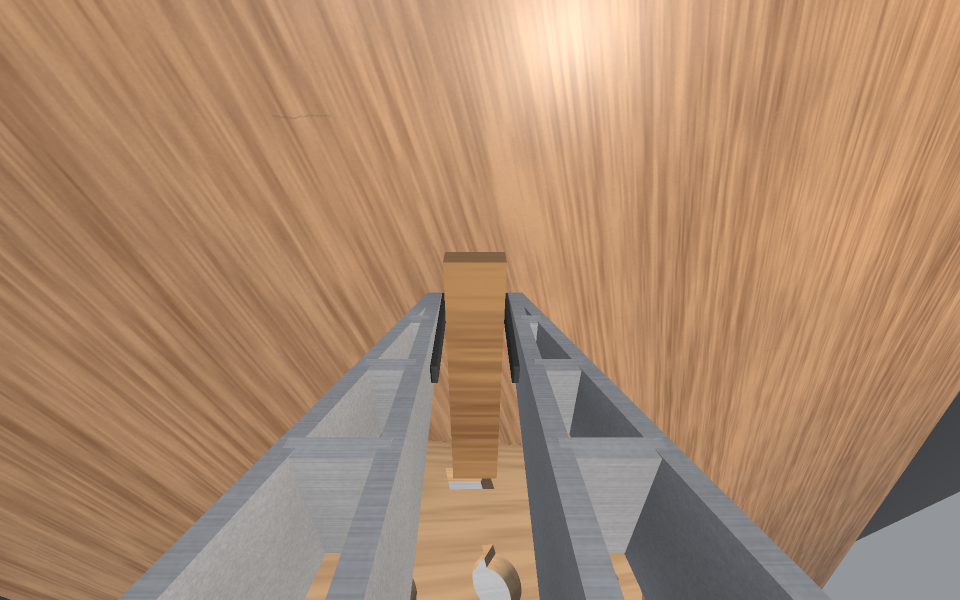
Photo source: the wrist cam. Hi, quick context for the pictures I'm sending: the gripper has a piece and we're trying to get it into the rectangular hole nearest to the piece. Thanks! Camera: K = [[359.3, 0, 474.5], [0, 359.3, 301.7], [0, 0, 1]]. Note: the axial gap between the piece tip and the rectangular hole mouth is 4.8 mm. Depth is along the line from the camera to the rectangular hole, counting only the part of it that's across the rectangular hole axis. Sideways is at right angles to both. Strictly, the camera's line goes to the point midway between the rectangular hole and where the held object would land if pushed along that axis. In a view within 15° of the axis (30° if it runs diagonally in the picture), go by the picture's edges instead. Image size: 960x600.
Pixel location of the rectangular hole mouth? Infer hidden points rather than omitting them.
[469, 478]

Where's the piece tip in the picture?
[474, 470]

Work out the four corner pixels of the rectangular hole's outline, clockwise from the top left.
[445, 467], [487, 468], [494, 488], [449, 489]

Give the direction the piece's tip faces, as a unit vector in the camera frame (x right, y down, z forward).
[0.00, 0.87, 0.50]

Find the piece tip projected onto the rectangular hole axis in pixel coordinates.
[474, 469]

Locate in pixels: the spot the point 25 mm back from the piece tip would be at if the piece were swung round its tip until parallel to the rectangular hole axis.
[500, 421]

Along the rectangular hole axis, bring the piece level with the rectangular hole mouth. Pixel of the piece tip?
[470, 478]

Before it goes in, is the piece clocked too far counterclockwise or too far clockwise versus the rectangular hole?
clockwise

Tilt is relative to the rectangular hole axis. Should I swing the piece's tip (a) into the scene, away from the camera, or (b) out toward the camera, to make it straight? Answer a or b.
b

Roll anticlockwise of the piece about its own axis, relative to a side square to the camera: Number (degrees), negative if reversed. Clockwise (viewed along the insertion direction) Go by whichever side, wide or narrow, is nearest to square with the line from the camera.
0

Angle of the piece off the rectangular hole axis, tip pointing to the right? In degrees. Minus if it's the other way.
17

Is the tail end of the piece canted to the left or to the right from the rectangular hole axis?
Left

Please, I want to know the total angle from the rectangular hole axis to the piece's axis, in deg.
21
